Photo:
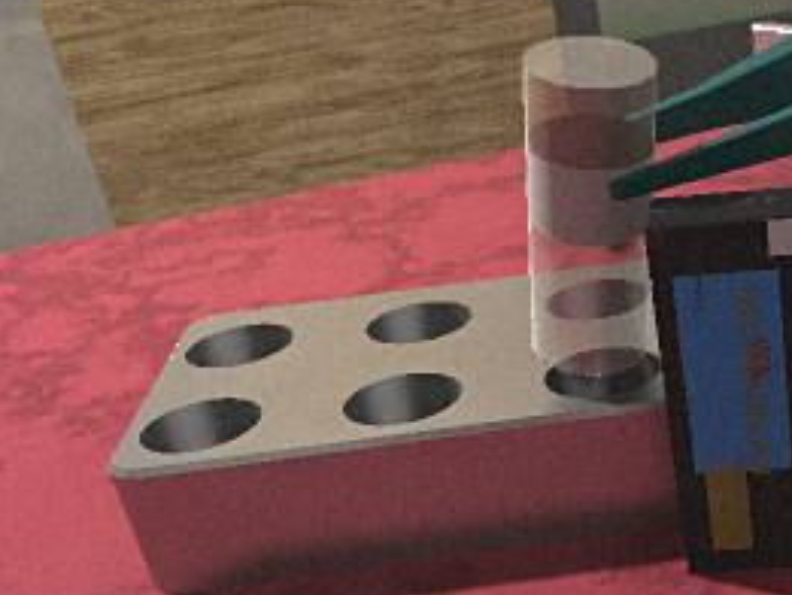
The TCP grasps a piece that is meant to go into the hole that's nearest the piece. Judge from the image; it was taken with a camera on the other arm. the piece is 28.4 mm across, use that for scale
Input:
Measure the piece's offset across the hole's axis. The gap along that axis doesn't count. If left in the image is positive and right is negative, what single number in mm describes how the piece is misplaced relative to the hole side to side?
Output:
+2.0 mm

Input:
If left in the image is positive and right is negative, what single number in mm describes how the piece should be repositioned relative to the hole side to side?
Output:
-2.0 mm

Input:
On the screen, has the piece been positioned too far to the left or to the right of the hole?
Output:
It has been positioned too far to the left.

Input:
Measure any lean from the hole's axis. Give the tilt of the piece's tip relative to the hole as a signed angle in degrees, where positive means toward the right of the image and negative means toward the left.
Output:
-8°

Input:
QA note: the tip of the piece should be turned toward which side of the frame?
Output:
Right

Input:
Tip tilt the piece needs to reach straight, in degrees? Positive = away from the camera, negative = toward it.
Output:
-10°

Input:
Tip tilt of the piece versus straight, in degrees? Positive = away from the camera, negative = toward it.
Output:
+10°

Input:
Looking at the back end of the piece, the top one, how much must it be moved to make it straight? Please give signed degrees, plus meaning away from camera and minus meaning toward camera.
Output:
+10°
